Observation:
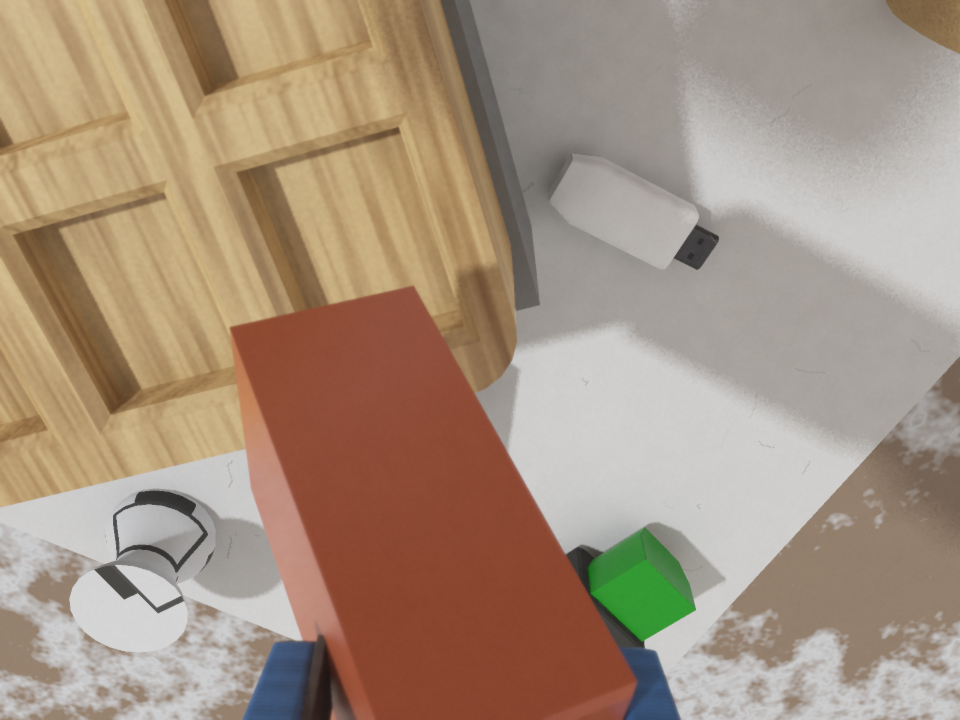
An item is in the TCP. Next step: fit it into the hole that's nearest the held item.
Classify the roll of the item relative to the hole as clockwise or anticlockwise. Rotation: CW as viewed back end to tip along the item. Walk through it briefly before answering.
Across its tip, its midline runs from [245, 409] to [401, 369]
Matched to the hole, that would run from [251, 424] to [399, 354]
So it's rolled about 17° clockwise
Answer: Clockwise

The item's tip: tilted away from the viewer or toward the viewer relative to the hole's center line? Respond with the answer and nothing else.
Toward

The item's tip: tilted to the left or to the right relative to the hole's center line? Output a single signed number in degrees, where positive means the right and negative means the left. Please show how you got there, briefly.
Tip at [325, 389]
30 mm back along its center line: [417, 598]
If it were straight, that would be at [280, 556]
The difference has a component of 147.6 px to the right
At about 10.37 px/mm, that's 147.6 / 10.37 = 14.2 mm
Its back end leans asin(14.2 / 30) = 28° that way, so its tip points to the left
Answer: -28

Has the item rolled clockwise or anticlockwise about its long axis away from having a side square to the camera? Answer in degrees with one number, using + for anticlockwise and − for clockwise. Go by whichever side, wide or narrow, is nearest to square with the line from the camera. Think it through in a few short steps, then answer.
Across its tip, its midline runs from [245, 409] to [401, 369]
Square to the camera, that would run from [249, 421] to [400, 357]
So it's rolled about 14° clockwise
Answer: -14

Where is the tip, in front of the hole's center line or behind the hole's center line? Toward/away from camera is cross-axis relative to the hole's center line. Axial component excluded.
Behind
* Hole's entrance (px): [353, 258]
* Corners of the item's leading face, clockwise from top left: [235, 325], [405, 287], [398, 439], [254, 480]
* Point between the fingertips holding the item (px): [464, 673]
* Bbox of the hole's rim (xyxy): [232, 131, 463, 370]
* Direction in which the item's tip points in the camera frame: [-0.40, -0.68, 0.61]

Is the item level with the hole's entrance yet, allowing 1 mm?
No
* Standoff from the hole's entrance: 26.3 mm
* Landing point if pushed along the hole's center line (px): [351, 293]
